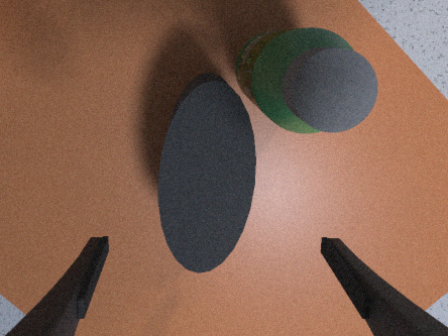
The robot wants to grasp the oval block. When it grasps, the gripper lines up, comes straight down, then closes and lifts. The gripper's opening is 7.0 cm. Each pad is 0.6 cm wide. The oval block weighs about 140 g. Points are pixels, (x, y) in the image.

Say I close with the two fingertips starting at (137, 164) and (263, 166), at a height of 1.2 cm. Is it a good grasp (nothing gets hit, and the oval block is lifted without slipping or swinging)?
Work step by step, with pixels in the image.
Way in: clear.
The fingers overlap it by 3.3 cm from their tips.
Width at the pads: 4.5 cm
Once gripped, the pads press on it head-on.
Weight: about 140 g
Center of mass: (204, 165), 0.3 cm horizontally from the middle of where it's gripped
The pads can hold that.
Answer: Yes
